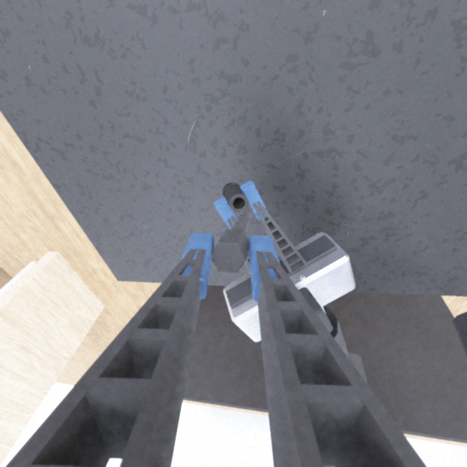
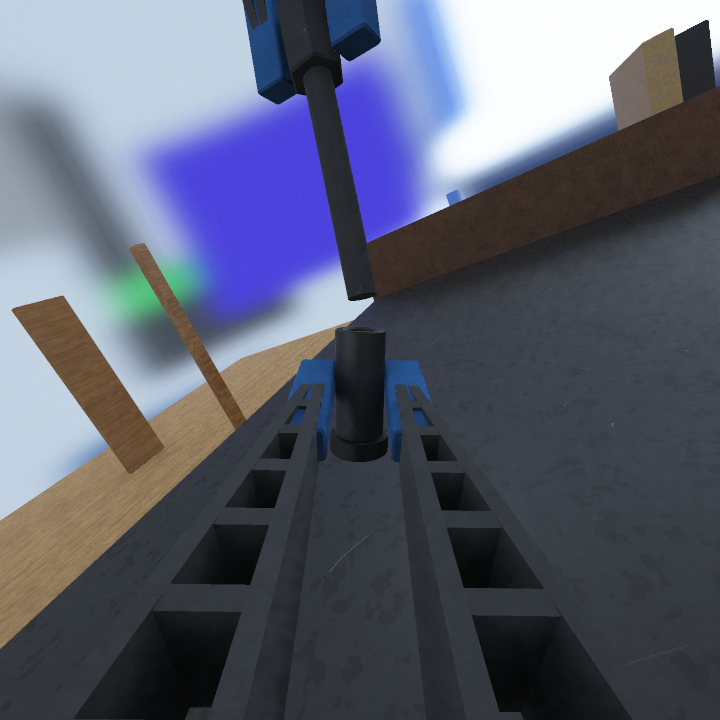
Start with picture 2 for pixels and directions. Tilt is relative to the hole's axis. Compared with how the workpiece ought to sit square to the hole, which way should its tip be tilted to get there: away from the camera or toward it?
Away from the camera
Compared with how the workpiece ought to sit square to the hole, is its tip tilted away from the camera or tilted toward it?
Toward it
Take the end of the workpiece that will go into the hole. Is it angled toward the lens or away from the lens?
Toward the lens
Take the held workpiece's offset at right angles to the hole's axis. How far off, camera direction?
6 mm too close to the camera.
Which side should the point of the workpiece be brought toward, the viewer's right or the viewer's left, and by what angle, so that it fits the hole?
The viewer's left, 12.4°
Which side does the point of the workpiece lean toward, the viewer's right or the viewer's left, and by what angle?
The viewer's right, 12.4°
